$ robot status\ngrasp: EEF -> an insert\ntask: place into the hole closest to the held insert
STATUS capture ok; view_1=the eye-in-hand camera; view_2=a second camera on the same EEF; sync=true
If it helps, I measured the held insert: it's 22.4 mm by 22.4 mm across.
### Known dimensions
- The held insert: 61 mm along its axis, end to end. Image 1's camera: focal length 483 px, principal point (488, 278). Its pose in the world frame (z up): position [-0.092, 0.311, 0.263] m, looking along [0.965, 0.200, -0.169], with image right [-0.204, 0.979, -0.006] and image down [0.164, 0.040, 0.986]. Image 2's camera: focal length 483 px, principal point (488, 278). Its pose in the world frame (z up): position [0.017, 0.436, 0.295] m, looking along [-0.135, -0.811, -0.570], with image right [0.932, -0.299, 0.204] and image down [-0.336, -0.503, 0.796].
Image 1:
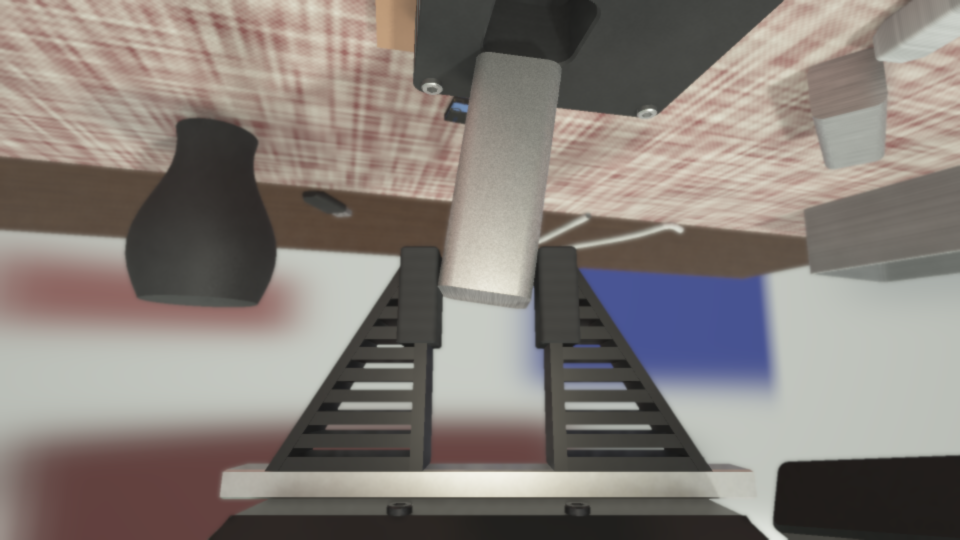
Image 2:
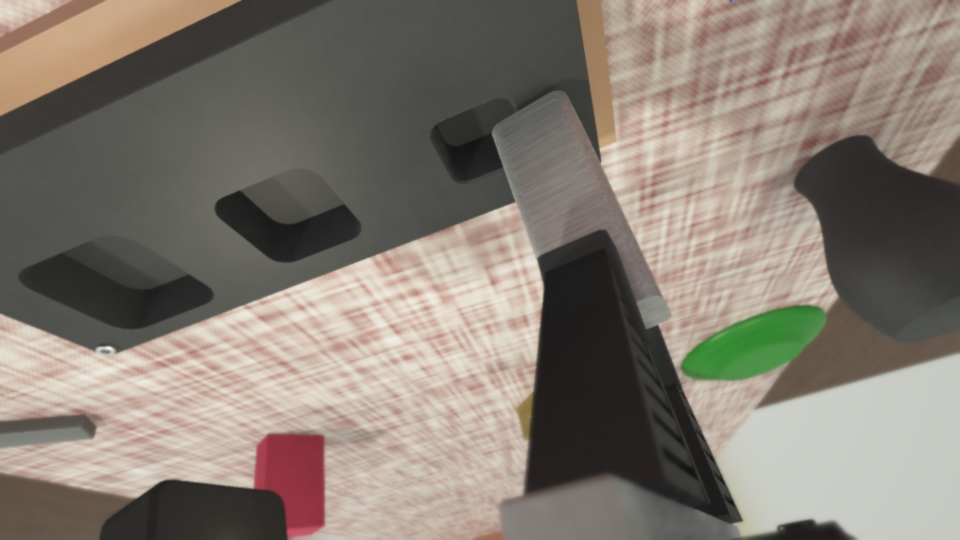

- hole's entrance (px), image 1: (537, 32)
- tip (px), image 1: (517, 82)
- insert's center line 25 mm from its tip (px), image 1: (504, 166)
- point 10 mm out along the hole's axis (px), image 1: (537, 70)
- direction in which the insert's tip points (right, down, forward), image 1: [0.15, -0.97, 0.19]
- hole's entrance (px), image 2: (482, 144)
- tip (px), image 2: (539, 131)
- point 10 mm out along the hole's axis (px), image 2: (489, 167)
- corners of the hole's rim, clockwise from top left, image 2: (427, 128), (510, 94), (530, 158), (458, 186)
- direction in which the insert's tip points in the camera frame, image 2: [-0.25, -0.86, 0.45]
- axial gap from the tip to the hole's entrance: 3.3 mm
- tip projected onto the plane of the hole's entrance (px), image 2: (536, 124)
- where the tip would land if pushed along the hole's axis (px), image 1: (517, 71)

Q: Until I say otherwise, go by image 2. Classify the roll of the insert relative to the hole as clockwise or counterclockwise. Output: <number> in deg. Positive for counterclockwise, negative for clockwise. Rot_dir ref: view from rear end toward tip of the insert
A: 12

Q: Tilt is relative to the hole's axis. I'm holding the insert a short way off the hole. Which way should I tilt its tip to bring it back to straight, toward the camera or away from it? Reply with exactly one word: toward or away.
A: away

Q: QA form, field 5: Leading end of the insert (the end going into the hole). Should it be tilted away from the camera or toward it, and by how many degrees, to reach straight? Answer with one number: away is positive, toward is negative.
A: 8°

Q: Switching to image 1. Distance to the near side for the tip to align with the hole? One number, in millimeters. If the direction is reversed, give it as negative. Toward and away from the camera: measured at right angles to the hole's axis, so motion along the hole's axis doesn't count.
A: 15.5

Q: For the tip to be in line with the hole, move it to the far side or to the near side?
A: near side
